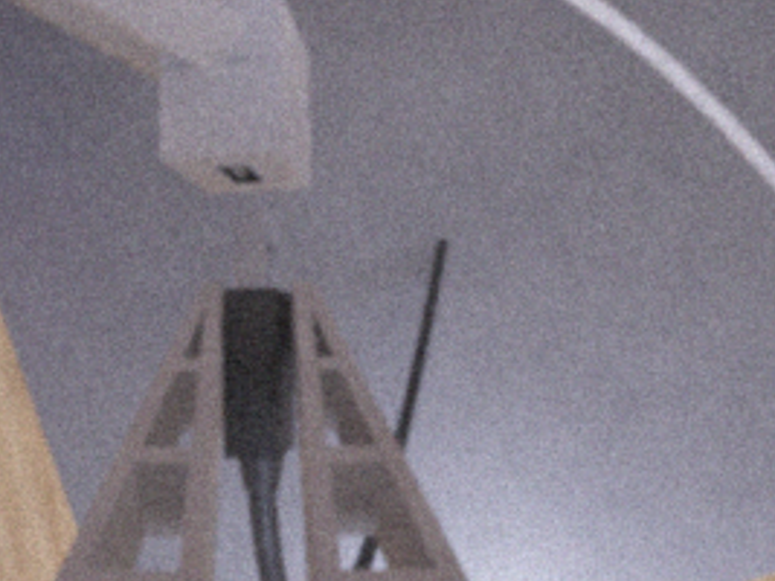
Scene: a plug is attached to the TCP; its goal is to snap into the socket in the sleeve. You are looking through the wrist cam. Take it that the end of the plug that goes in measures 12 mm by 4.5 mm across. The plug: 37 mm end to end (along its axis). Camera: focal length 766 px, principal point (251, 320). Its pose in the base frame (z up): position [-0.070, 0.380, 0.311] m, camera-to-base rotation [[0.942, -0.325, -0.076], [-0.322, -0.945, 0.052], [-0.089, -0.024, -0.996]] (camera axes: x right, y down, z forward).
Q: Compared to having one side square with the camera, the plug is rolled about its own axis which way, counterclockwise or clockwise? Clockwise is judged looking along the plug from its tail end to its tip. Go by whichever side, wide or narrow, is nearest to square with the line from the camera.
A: Counterclockwise
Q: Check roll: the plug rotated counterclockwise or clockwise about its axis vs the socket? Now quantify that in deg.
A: 1 degree clockwise
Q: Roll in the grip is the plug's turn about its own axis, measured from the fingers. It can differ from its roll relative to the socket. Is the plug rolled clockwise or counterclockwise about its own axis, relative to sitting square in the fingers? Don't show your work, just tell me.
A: Counterclockwise
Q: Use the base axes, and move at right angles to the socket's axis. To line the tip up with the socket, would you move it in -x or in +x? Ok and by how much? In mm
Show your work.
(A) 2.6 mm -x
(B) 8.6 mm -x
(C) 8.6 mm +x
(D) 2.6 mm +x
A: Move right ≈ -2.7 mm, along [0.95, -0.31, -0.09]
Move away from the camera ≈ 0.1 mm, along [-0.09, 0.02, -1.00]
x: -2.7 × 0.95 + 0.1 × -0.09 = -2.6 mm
Final answer: A
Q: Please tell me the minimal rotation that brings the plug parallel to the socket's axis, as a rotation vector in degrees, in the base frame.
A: [0, 0, 0]
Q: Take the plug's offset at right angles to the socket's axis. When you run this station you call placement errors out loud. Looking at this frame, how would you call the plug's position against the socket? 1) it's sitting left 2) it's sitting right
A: 2
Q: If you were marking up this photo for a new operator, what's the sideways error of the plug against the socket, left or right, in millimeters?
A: Right, 2.7 mm
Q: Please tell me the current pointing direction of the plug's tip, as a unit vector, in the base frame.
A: [0.32, 0.95, -0.01]
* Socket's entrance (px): (241, 174)
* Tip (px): (258, 216)
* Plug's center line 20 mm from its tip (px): (260, 342)
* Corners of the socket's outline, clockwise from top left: (216, 166), (246, 164), (264, 181), (236, 183)
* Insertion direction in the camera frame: [-0.01, -1.00, 0.03]
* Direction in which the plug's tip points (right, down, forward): [-0.01, -1.00, 0.03]
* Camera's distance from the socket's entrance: 12.4 cm
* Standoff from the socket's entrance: 6.7 mm
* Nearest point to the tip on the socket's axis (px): (241, 216)
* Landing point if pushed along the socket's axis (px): (258, 174)
